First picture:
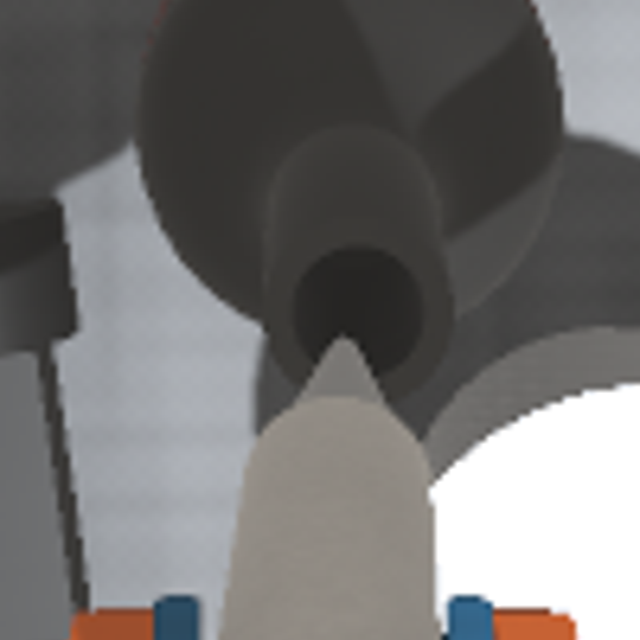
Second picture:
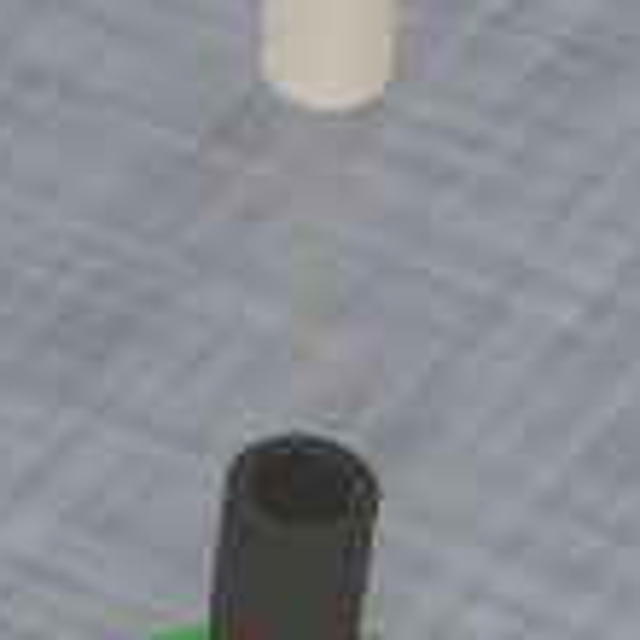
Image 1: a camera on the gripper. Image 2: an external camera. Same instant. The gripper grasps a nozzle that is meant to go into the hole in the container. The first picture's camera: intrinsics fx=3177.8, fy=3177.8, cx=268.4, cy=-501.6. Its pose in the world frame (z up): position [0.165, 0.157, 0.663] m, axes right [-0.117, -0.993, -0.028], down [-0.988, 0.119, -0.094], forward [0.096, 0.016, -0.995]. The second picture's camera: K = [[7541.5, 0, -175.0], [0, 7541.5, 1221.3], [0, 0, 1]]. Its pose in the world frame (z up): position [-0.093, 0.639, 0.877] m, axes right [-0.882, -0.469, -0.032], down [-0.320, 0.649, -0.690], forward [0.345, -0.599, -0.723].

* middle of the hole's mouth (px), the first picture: (358, 312)
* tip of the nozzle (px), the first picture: (344, 351)
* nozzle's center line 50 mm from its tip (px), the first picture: (333, 574)
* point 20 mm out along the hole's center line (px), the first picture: (361, 388)
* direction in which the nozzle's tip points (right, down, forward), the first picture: [0.04, 0.03, 1.00]
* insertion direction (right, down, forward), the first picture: [0.02, 0.00, 1.00]
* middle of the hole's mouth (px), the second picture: (302, 487)
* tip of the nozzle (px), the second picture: (300, 364)
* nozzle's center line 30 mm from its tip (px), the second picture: (322, 106)
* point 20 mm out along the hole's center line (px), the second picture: (324, 324)
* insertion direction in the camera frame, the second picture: [-0.05, 0.66, 0.75]
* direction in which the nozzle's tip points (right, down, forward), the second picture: [-0.02, 0.66, 0.75]
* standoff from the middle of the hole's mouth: 15 mm
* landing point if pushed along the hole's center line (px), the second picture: (284, 488)
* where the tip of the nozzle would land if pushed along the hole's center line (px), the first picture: (343, 295)
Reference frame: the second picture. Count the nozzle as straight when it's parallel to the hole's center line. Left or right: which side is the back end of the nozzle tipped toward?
Left
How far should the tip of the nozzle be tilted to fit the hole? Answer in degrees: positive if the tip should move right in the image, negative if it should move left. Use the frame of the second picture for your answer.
-2°
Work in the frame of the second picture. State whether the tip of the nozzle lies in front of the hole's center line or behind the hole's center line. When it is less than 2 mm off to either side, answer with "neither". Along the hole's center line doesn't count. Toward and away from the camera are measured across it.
neither
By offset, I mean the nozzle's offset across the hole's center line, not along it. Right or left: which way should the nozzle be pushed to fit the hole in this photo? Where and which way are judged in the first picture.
It should be pushed to the right.
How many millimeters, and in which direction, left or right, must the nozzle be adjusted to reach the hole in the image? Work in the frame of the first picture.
1 mm, right
